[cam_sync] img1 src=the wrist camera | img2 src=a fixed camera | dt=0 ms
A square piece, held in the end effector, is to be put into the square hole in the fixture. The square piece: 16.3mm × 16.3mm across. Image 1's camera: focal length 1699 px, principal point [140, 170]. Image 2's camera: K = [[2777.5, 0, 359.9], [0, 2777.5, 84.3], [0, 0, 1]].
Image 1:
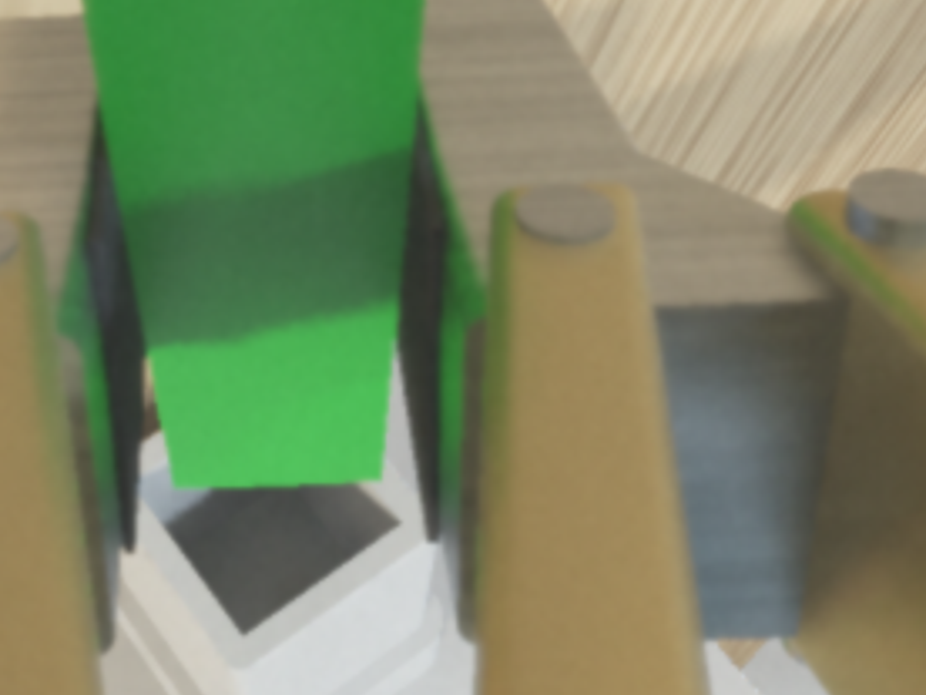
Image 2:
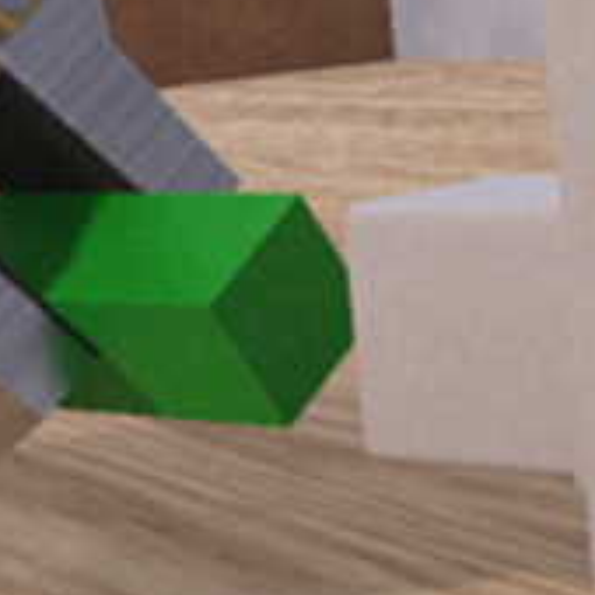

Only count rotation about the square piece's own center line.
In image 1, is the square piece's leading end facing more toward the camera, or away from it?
away
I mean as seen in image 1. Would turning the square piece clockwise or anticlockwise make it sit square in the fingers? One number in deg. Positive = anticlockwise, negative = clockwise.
0
